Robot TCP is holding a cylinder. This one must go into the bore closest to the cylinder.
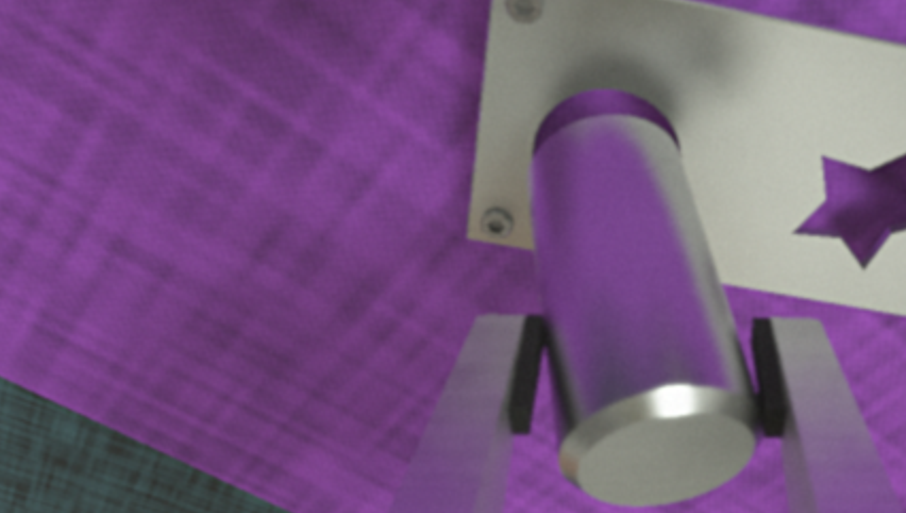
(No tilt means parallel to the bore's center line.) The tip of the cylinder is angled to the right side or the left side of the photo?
It is angled to the left side.
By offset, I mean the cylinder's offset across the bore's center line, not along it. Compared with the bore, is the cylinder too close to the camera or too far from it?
Too close
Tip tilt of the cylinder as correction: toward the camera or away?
As correction, the tip should be tilted 10° away from the camera.
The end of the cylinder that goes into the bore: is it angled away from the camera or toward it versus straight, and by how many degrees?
Toward the camera, 10°
